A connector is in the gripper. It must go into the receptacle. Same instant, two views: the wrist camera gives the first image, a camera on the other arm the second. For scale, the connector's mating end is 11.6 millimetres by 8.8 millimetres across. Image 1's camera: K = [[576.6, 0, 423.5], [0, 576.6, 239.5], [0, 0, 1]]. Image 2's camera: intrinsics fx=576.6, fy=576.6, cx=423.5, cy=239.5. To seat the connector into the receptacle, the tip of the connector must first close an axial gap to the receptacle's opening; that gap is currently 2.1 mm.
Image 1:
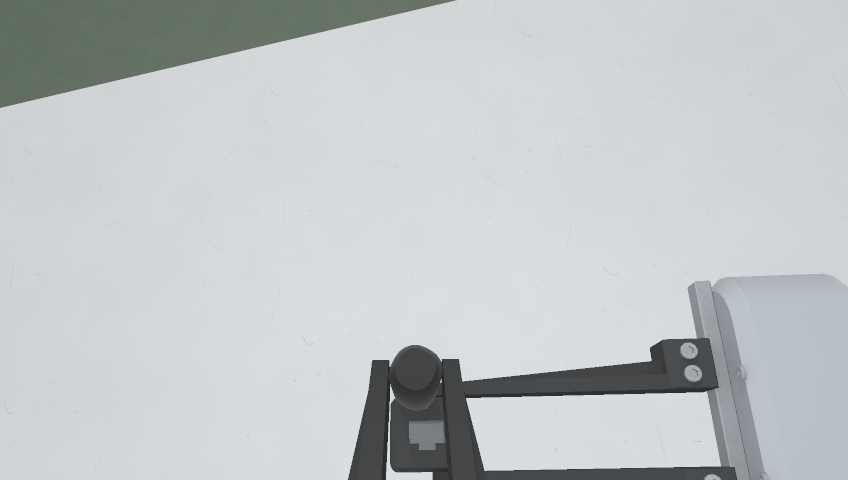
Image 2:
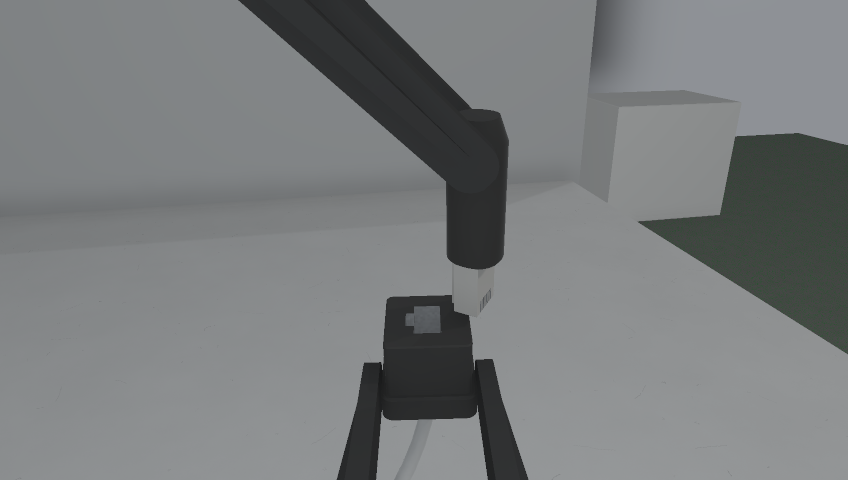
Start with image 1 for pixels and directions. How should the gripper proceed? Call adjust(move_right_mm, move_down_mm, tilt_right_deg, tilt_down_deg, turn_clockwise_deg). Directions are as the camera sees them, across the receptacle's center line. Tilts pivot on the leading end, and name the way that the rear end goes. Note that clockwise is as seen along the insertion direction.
adjust(3.8, 12.9, 0, 0, -29)
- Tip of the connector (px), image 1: [416, 391]
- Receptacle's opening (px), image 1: [427, 431]
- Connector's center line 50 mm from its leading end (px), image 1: [415, 370]
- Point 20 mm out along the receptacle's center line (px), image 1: [428, 428]
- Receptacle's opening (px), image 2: [427, 319]
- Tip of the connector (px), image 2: [474, 303]
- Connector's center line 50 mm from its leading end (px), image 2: [477, 125]
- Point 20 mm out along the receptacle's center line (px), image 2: [425, 254]
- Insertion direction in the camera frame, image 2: [0.03, 0.88, 0.47]
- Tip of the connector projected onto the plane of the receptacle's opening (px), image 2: [474, 310]
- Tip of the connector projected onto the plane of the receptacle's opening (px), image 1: [416, 392]
